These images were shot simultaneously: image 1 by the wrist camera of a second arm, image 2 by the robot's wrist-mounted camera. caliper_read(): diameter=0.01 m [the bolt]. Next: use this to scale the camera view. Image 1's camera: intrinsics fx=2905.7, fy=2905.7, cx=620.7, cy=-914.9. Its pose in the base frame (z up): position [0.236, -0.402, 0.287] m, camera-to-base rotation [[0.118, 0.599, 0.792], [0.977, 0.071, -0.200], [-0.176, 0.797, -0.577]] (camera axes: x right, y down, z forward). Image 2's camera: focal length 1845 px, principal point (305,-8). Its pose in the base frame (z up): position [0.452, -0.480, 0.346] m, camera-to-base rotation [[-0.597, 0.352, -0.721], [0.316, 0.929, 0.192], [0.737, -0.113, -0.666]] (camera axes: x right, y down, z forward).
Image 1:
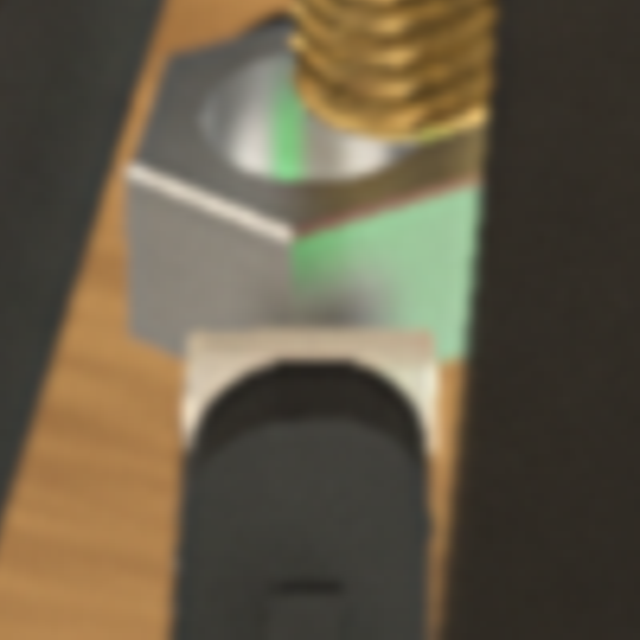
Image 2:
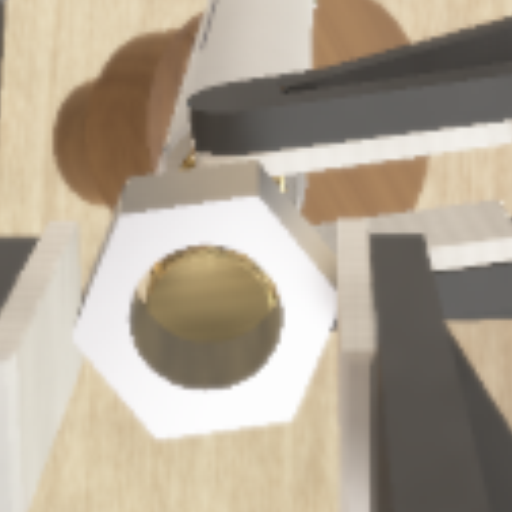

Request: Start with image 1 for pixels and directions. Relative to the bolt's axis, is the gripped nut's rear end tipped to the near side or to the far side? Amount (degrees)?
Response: Near side, 2 degrees
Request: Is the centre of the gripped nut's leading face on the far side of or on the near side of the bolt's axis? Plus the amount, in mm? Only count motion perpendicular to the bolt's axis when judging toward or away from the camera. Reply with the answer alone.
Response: Near side, 0.2 mm
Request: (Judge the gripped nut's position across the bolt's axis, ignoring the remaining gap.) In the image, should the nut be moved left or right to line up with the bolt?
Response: Right
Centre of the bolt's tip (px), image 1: (401,80)
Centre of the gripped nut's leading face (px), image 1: (319,112)
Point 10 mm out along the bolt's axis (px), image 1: (401,268)
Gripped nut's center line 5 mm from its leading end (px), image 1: (320,209)
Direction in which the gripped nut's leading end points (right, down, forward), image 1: [0.01, -0.97, -0.22]
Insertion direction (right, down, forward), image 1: [0.02, -0.96, -0.26]
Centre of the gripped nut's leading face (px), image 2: (209,273)
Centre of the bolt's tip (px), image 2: (209,316)
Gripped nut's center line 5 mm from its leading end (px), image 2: (207,299)
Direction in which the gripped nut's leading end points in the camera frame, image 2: [-0.03, -0.21, 0.98]
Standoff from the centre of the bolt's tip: 1.3 mm
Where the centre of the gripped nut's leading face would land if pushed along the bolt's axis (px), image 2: (210,267)
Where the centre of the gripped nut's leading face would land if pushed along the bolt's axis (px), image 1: (318,86)
